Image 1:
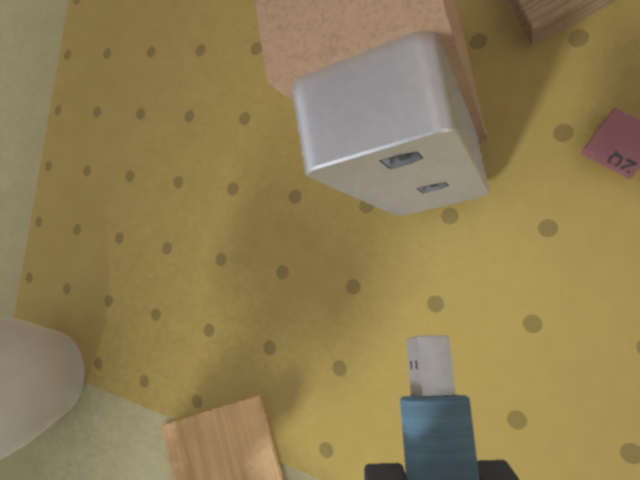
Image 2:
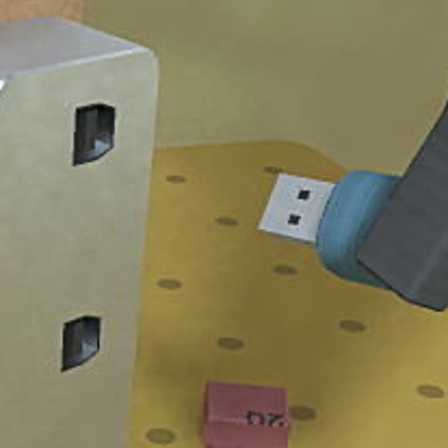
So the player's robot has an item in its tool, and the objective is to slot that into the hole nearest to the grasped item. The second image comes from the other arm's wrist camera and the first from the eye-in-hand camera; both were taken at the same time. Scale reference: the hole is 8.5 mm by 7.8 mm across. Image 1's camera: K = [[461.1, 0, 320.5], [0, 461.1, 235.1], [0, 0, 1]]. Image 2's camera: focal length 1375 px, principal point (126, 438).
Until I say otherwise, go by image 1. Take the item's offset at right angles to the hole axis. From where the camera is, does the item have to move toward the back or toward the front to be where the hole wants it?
back

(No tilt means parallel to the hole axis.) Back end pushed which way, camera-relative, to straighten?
Away from the camera.

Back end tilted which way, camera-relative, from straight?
Toward the camera.

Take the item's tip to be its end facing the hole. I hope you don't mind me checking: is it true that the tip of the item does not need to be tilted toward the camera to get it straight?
No

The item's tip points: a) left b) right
b

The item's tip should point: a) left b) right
a

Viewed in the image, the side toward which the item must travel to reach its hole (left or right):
Right

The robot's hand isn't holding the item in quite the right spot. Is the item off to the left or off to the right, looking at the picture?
It's off to the left.
